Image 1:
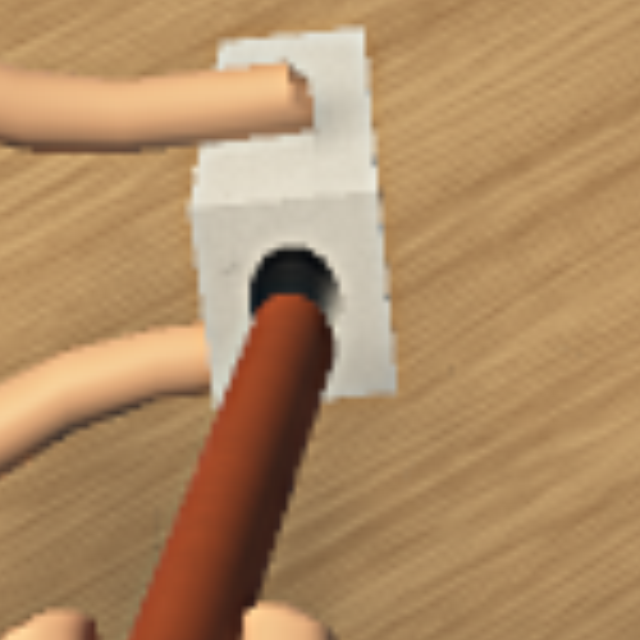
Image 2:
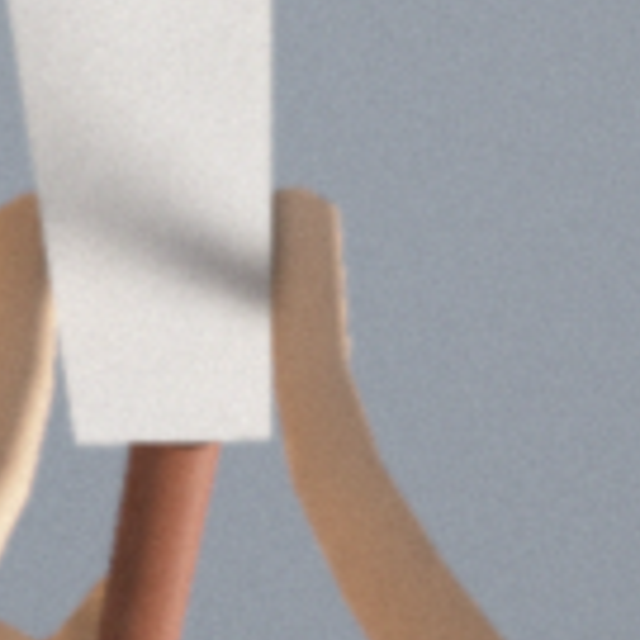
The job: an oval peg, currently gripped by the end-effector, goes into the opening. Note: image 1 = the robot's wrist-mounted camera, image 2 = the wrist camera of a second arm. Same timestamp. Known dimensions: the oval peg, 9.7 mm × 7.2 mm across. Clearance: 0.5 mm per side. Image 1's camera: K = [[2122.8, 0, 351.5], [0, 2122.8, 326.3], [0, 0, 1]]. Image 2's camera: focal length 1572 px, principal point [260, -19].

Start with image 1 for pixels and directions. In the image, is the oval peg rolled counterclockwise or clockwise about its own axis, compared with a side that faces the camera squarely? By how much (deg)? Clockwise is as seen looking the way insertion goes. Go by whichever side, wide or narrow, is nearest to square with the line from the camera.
Counterclockwise, 20.7°

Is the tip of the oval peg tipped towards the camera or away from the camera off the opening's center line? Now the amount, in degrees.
Towards, 11.4°

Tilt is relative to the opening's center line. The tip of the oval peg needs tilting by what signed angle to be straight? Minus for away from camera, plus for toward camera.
-11.4°

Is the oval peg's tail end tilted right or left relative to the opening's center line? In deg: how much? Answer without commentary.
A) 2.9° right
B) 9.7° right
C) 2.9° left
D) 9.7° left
D

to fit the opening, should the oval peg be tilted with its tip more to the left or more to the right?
left
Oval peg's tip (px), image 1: [293, 343]
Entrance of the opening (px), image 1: [295, 302]
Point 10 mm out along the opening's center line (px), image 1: [293, 342]
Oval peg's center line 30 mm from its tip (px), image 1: [215, 561]
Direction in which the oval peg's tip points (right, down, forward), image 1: [0.16, -0.52, 0.84]
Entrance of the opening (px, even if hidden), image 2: [174, 369]
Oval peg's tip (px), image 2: [178, 423]
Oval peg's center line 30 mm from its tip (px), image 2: [143, 607]
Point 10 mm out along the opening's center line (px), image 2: [178, 423]
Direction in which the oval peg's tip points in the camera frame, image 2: [0.16, -0.85, -0.50]
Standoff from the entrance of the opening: 0.010 m
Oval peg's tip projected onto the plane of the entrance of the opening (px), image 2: [174, 369]
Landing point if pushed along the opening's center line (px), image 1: [294, 302]
